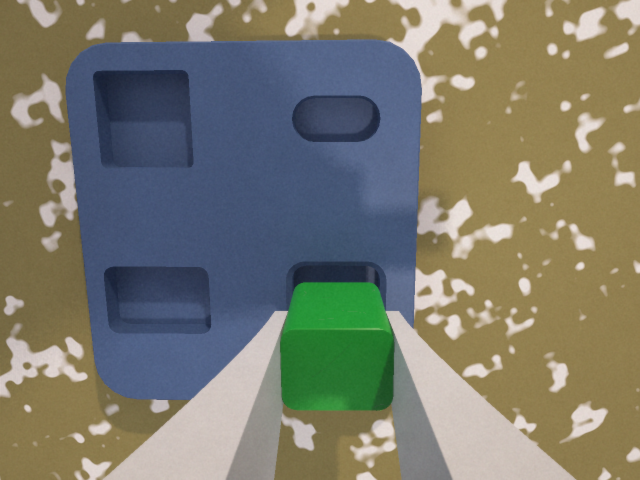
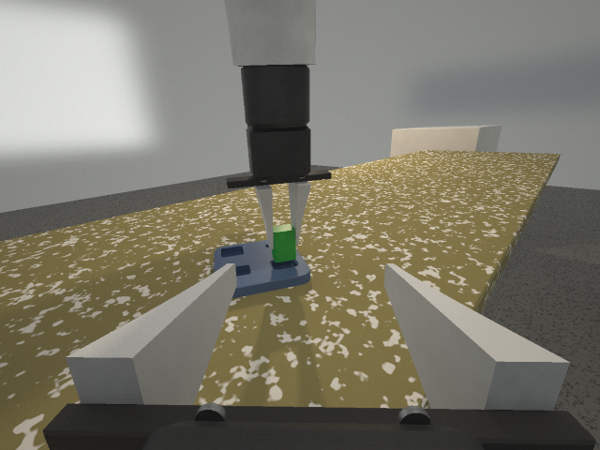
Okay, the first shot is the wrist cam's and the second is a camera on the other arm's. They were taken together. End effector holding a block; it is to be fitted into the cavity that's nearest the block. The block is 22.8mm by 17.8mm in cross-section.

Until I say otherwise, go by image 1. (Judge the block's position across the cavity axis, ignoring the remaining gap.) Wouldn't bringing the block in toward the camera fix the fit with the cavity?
Yes
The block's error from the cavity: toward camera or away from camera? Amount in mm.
Away from camera, 1.3 mm.
